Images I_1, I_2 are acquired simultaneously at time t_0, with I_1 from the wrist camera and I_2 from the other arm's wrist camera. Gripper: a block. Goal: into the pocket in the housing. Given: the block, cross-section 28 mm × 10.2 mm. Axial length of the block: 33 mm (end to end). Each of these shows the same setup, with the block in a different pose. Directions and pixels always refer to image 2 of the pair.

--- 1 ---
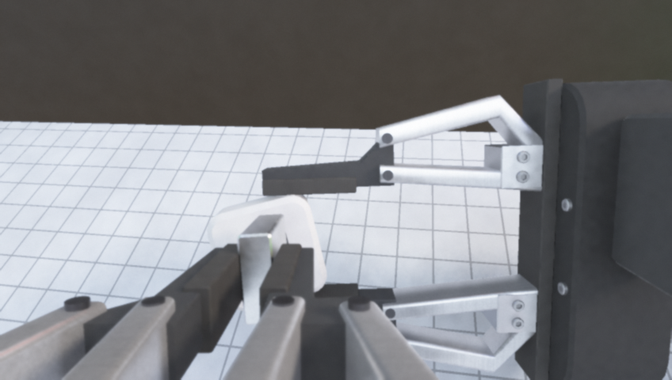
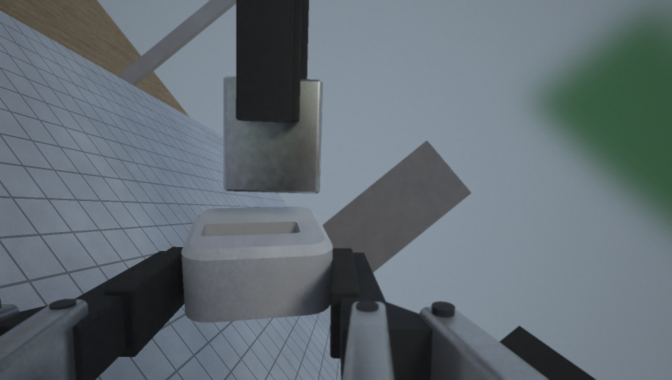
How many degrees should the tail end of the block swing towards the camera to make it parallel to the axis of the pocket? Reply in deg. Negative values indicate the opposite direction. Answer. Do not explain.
6
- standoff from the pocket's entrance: 12 mm

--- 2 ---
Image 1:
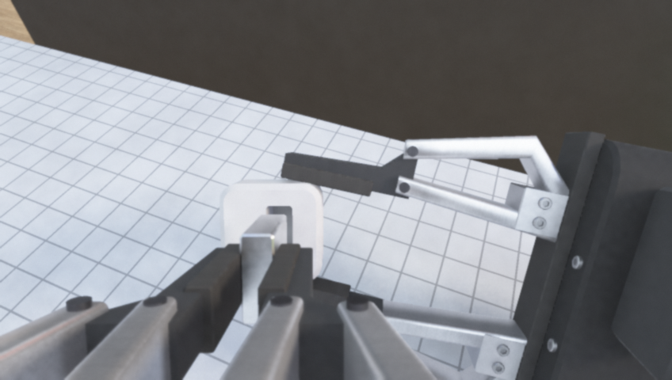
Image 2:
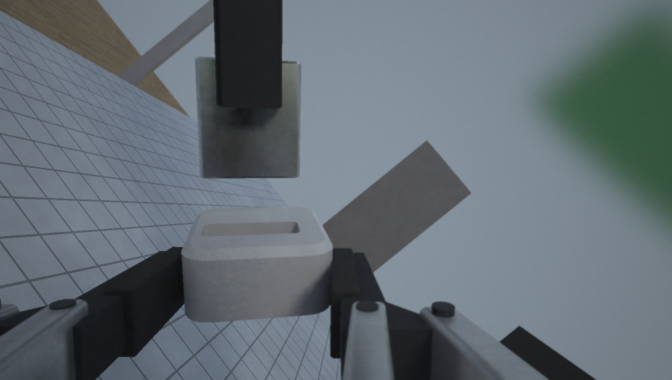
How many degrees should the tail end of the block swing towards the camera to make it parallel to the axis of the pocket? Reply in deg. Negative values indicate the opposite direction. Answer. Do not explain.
0
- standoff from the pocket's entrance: 17 mm

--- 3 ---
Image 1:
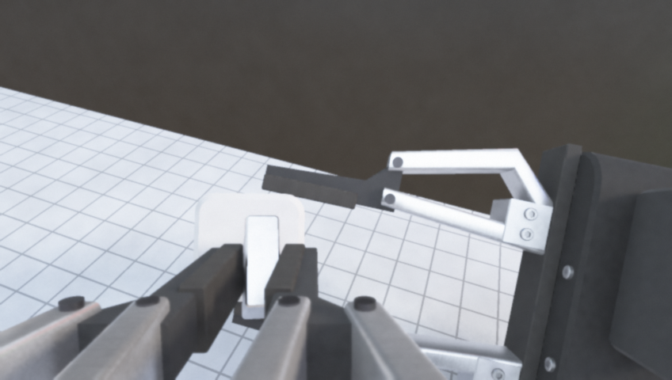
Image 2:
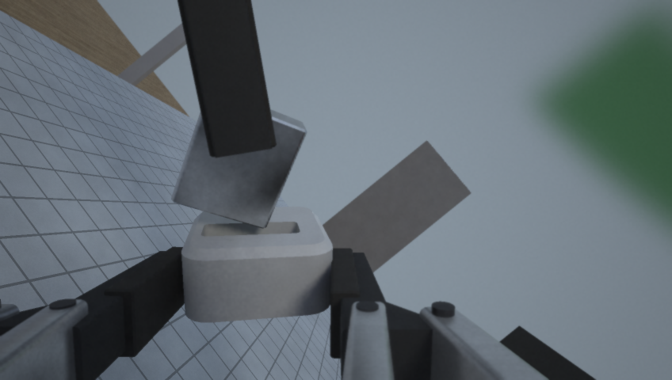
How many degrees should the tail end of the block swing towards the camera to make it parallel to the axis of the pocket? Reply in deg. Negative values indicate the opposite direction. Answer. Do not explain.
-10
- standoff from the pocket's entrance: 6 mm

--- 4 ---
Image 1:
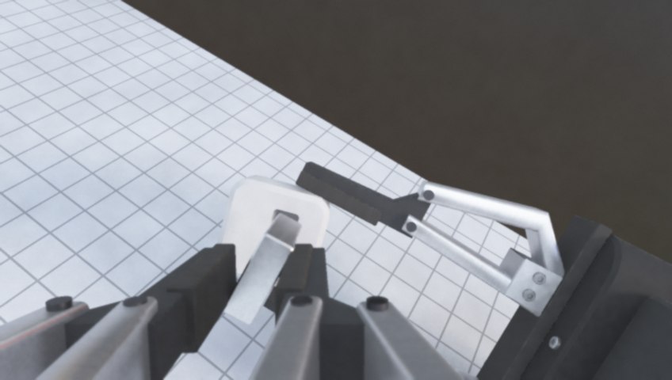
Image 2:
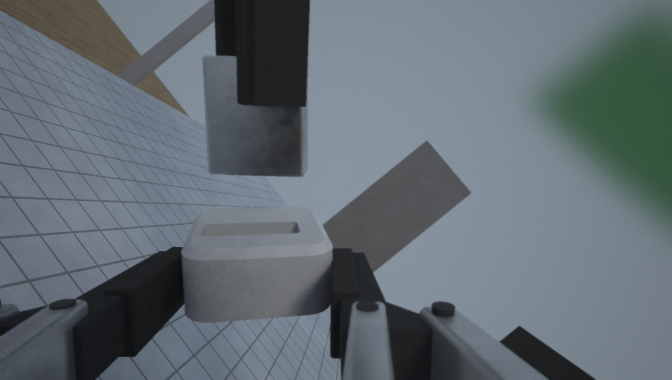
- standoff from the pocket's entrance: 17 mm
